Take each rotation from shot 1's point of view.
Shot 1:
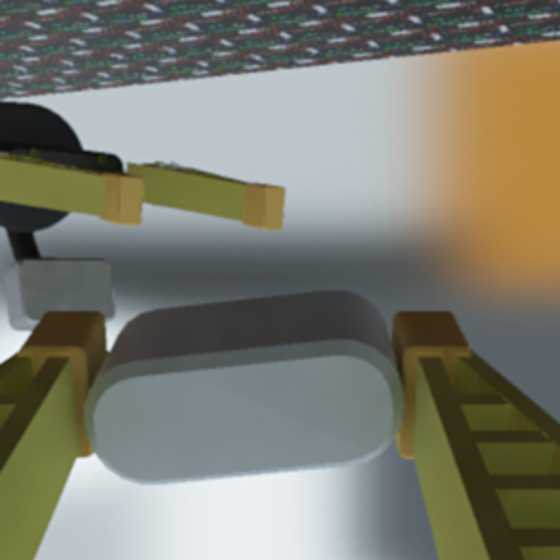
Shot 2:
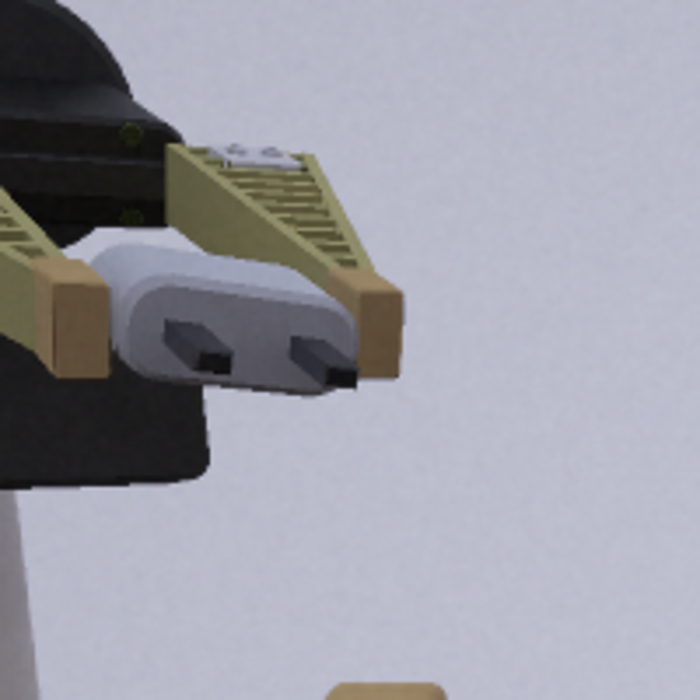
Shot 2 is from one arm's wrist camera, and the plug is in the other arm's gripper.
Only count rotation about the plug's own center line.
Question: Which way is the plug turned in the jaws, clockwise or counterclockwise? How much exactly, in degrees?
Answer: 7° counterclockwise

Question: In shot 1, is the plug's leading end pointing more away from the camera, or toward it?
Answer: Away
